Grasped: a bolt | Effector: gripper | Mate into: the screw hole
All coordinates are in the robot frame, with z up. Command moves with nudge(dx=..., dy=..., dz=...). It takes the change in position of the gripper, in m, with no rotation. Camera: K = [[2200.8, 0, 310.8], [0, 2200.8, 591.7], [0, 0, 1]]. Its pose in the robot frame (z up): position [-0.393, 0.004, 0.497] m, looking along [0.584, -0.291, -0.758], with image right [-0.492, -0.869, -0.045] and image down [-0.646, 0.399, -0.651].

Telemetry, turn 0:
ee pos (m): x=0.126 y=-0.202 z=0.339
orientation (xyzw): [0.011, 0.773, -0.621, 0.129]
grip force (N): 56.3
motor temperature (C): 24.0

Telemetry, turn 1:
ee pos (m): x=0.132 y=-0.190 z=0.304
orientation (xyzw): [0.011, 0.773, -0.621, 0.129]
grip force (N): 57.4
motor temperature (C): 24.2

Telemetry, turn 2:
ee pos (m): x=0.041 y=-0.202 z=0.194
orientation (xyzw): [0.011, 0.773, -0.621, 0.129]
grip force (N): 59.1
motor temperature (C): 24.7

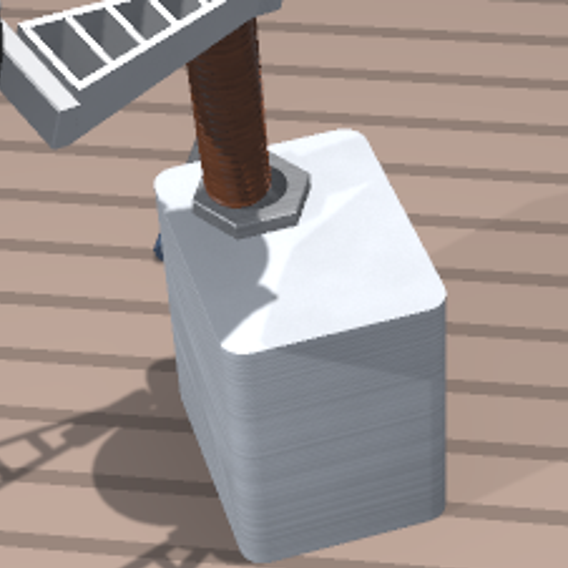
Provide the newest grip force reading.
59.1 N
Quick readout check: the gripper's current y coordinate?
-0.202 m
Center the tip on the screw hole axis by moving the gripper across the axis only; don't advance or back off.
nudge(dx=0.001, dy=-0.004, dz=0.000)
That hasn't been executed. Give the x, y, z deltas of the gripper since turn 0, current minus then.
x=-0.085 y=0.000 z=-0.145
